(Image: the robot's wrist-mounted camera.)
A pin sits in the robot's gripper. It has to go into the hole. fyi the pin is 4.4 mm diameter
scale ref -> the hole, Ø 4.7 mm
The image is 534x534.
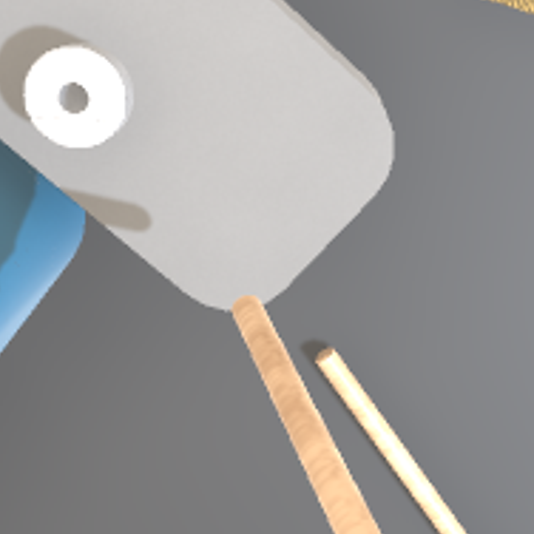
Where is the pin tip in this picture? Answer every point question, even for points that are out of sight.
(245, 305)
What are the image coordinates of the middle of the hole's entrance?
(73, 98)
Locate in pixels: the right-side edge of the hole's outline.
(89, 98)
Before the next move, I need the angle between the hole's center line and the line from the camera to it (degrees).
18
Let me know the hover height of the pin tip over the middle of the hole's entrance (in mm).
12.5
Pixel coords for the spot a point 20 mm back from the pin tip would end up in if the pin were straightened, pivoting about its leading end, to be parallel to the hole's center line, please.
(230, 364)
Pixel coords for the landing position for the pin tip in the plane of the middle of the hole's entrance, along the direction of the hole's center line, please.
(252, 277)
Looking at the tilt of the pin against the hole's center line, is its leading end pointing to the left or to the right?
Left
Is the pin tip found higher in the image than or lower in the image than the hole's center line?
Lower
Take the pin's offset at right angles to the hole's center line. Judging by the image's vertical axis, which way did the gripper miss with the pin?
Down
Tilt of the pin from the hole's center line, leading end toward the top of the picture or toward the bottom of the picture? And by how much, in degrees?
16 deg up
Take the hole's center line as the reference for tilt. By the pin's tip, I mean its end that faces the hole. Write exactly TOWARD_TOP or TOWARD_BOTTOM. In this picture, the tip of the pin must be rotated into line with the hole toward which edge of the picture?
TOWARD_BOTTOM
